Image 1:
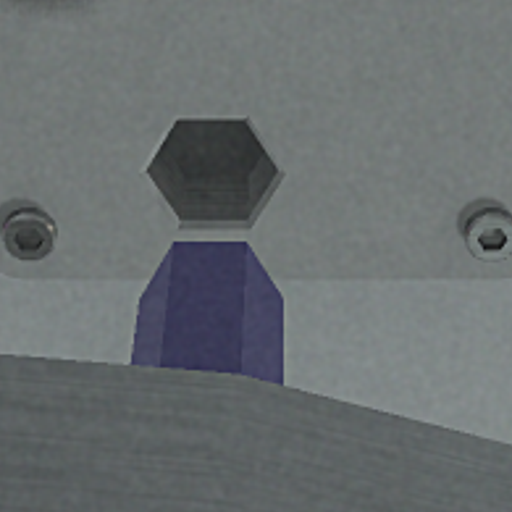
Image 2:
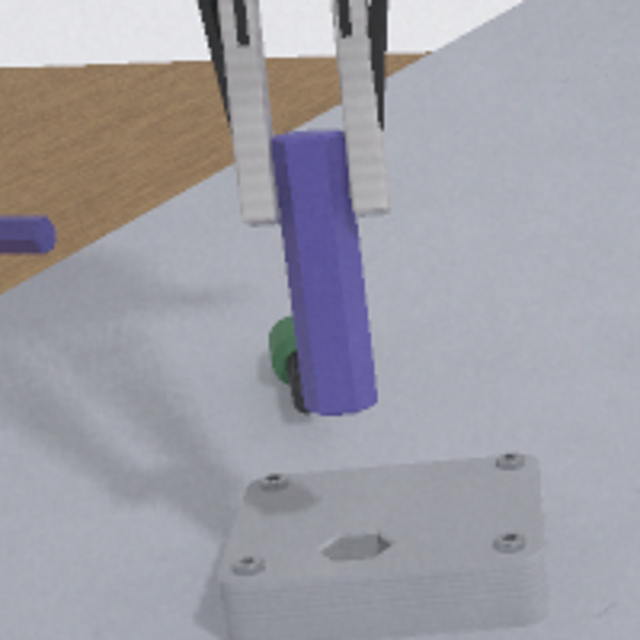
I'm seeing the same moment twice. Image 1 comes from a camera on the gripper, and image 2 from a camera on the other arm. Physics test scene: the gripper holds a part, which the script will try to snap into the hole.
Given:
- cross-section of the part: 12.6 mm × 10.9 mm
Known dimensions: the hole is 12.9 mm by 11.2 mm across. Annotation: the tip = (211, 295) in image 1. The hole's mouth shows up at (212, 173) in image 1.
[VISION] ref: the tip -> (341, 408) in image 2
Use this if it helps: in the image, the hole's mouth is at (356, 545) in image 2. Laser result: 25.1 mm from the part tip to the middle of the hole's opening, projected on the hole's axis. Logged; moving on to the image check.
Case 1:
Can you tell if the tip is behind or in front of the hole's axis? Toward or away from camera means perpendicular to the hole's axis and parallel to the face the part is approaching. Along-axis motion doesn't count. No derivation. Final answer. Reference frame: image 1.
in front
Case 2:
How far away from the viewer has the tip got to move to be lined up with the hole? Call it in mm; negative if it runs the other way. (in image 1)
1.3
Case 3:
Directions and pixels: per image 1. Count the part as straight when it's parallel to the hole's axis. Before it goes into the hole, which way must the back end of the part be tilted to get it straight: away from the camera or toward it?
The back end must be tilted 6° away from the camera.
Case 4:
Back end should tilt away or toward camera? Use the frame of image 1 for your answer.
away
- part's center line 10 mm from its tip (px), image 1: (208, 345)
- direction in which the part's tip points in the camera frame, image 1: [-0.01, -0.45, 0.89]
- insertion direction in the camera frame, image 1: [0.00, -0.54, 0.84]
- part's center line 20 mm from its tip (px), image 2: (327, 291)
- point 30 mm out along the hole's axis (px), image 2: (331, 383)
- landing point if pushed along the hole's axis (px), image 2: (361, 542)
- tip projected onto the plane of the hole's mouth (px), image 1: (221, 162)
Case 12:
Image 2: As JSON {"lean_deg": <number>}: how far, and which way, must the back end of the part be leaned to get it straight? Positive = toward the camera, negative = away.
{"lean_deg": 6}
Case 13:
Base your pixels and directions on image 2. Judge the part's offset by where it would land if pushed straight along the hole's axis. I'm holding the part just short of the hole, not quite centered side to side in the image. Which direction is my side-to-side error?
Rightward.
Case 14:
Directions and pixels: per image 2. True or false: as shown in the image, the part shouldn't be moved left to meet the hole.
False
